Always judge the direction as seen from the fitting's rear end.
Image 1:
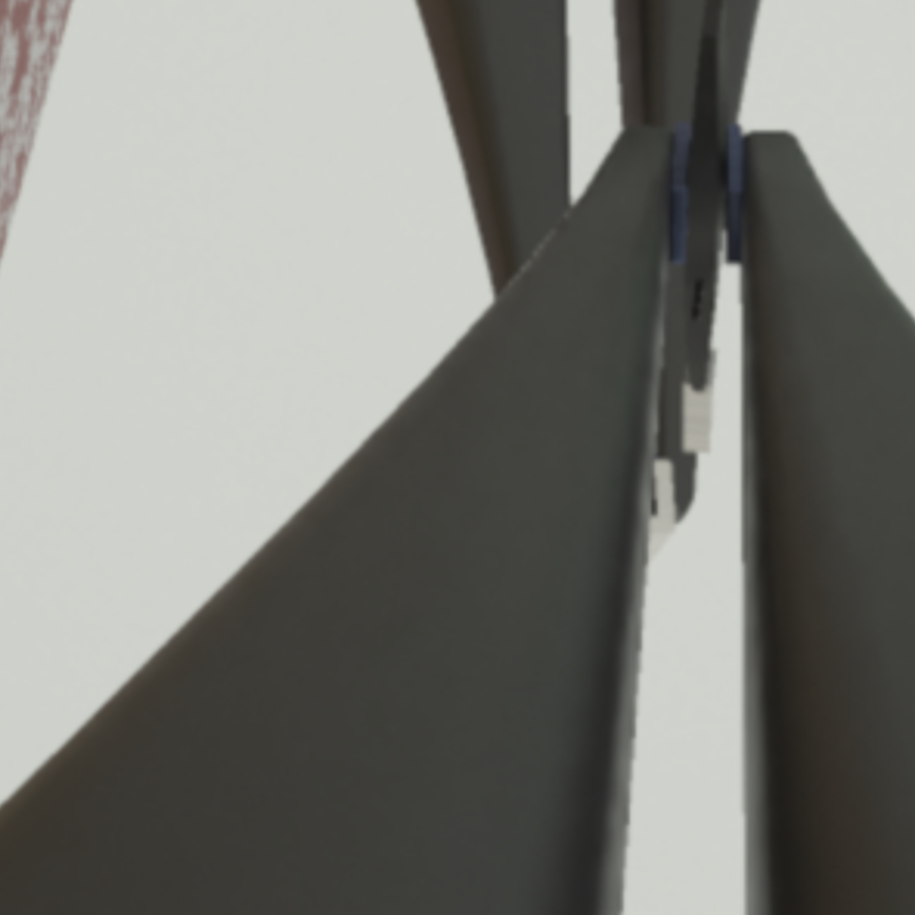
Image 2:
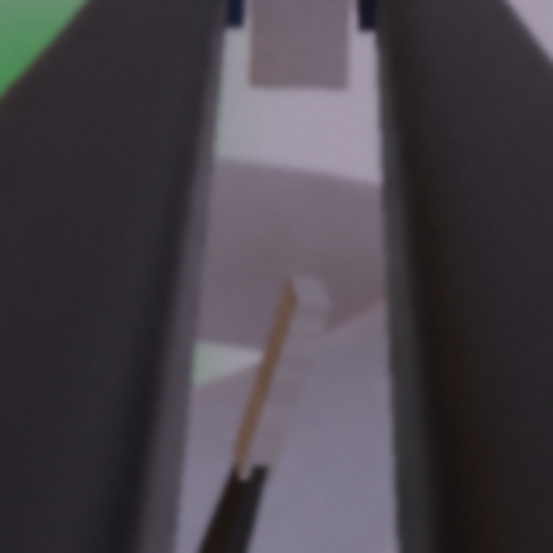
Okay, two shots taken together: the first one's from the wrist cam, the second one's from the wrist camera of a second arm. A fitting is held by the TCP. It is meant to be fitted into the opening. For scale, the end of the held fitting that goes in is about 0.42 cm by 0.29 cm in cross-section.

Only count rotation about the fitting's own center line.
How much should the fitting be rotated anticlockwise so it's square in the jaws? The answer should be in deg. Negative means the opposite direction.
+5
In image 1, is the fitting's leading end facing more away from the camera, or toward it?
away
